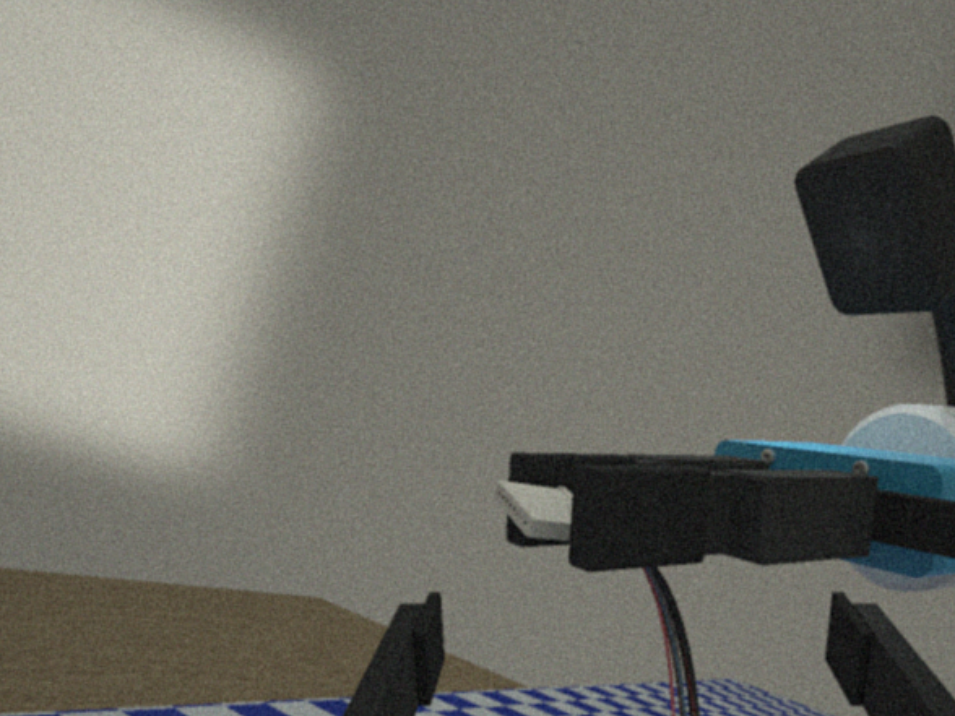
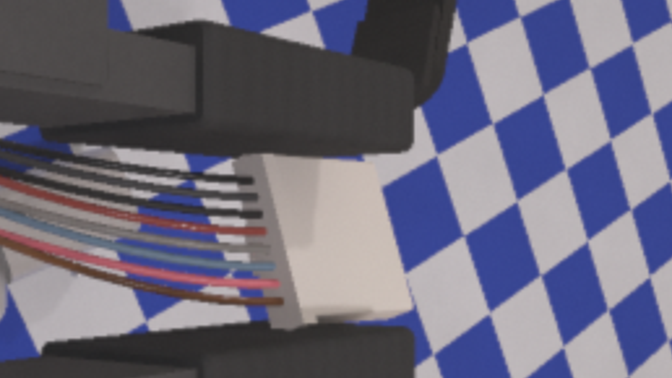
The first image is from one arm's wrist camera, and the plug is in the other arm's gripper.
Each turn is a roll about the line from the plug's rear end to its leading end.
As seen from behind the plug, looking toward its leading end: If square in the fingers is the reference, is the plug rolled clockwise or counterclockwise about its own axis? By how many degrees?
19° counterclockwise
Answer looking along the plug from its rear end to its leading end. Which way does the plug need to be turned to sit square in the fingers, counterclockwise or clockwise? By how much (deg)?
19° clockwise
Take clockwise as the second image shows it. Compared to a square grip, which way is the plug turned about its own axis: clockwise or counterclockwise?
counterclockwise
